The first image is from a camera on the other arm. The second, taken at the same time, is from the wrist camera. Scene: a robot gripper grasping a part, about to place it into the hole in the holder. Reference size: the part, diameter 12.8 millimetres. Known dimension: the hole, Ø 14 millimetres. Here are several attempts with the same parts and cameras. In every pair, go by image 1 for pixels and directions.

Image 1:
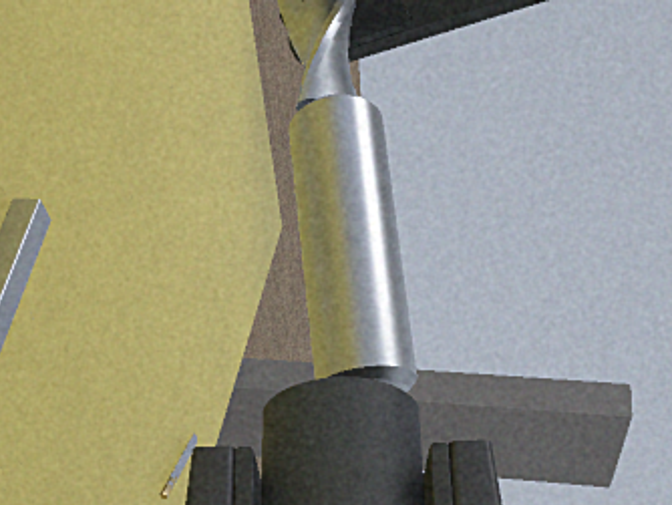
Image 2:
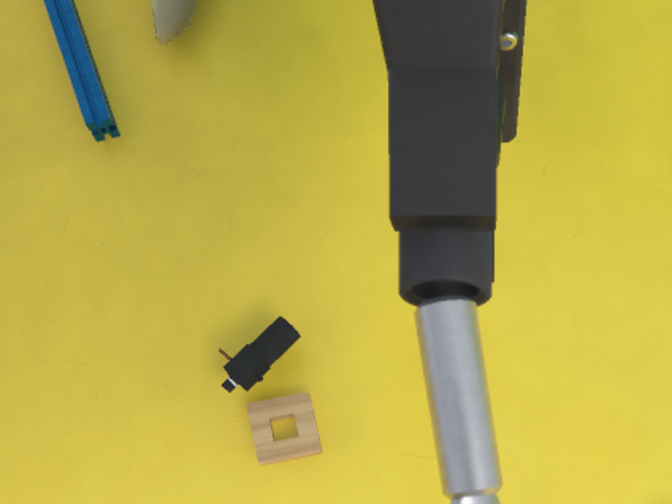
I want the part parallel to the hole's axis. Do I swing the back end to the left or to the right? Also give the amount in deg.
5° right

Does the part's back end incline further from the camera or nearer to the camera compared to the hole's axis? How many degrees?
9° nearer

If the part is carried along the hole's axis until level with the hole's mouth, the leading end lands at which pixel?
x=368, y=412

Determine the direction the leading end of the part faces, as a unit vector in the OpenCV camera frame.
[0.10, 0.97, -0.22]

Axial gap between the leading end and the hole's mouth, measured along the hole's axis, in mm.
2.6 mm

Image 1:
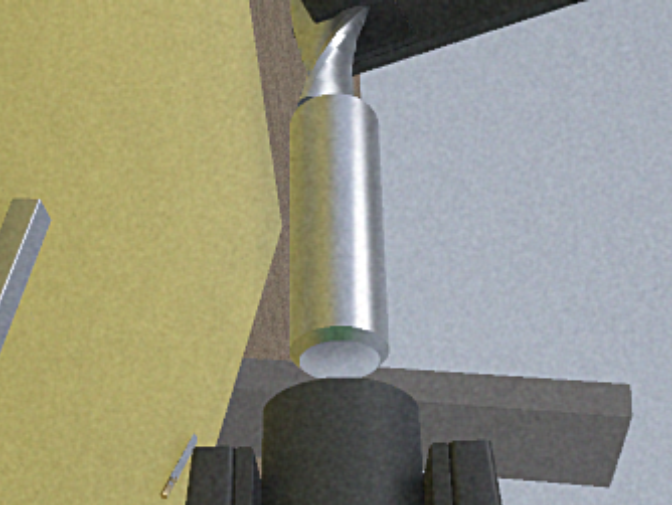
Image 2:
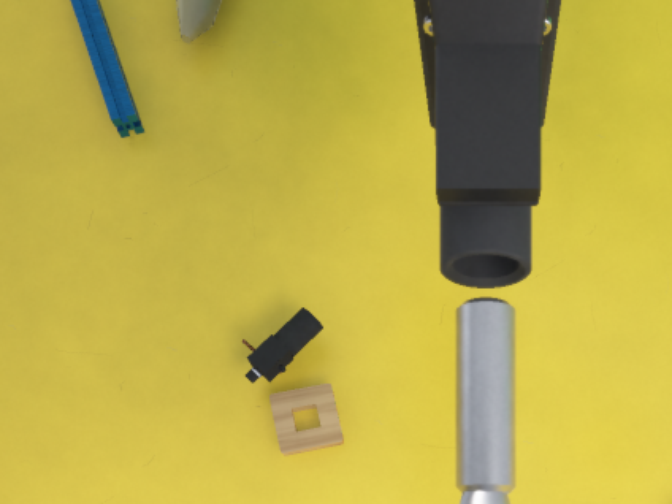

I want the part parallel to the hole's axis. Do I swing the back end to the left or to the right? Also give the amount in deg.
0°

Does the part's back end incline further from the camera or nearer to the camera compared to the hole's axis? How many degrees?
0°

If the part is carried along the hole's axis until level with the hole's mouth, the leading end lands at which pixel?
x=340, y=413

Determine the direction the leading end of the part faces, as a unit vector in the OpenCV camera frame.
[0.02, 0.93, -0.37]

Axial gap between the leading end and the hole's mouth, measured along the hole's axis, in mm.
7.2 mm

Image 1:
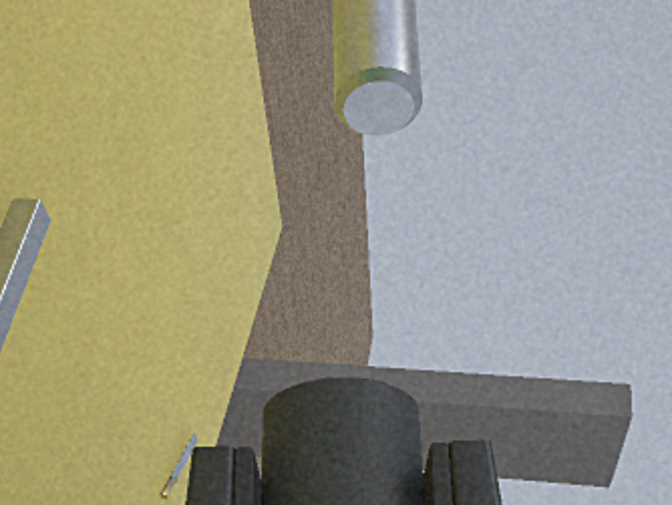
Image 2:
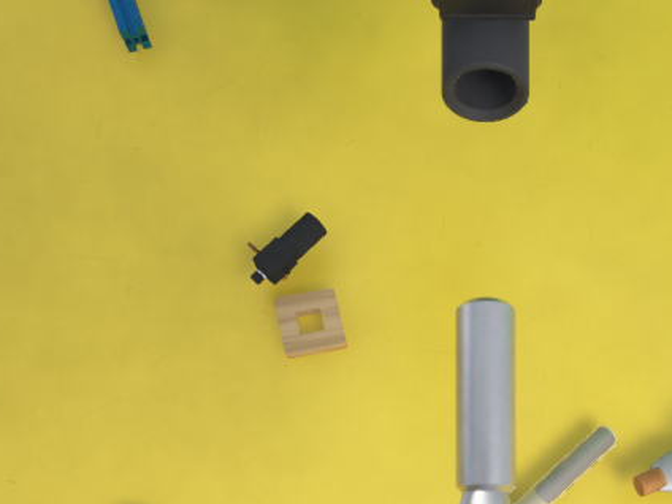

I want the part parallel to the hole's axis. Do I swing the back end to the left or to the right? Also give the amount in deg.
0°

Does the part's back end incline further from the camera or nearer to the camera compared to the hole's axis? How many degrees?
0°

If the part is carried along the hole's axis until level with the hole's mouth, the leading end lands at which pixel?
x=393, y=411

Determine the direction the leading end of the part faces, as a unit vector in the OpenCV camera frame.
[0.02, 0.93, -0.37]

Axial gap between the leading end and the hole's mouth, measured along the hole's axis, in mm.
48.4 mm

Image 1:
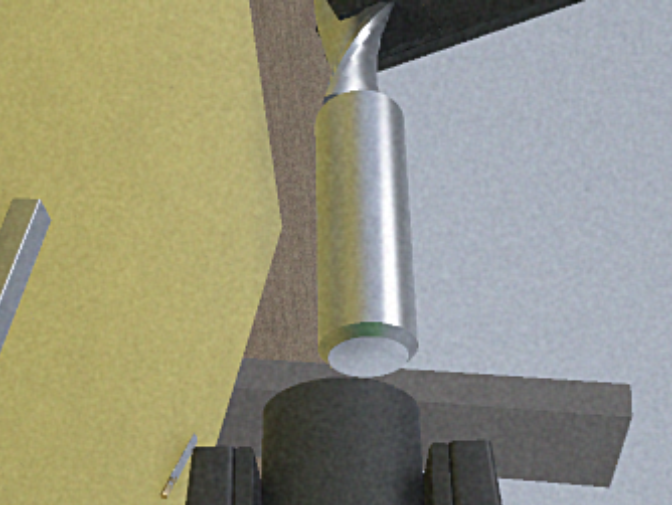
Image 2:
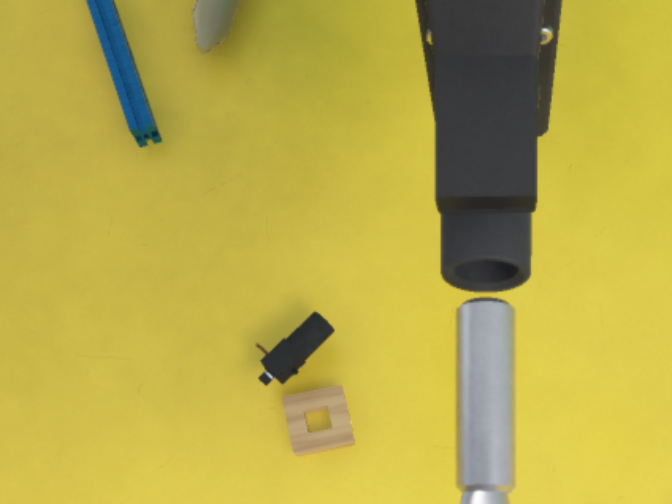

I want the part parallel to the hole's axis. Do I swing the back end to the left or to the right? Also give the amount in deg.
0°

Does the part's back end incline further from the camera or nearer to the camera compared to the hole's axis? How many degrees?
0°

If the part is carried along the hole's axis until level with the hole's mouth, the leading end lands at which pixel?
x=370, y=412

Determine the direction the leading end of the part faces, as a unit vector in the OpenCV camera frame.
[0.02, 0.93, -0.37]

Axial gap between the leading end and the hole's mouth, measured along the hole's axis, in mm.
7.7 mm
